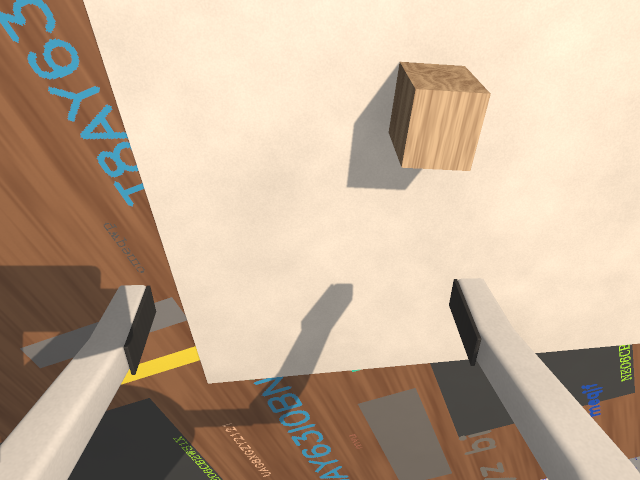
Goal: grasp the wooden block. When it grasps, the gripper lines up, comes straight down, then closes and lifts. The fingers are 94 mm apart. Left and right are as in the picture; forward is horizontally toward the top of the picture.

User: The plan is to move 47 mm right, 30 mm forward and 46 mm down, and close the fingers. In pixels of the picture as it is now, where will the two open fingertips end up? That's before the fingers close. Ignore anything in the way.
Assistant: (301, 145) and (561, 142)

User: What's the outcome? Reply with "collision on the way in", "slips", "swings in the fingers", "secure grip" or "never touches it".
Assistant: secure grip
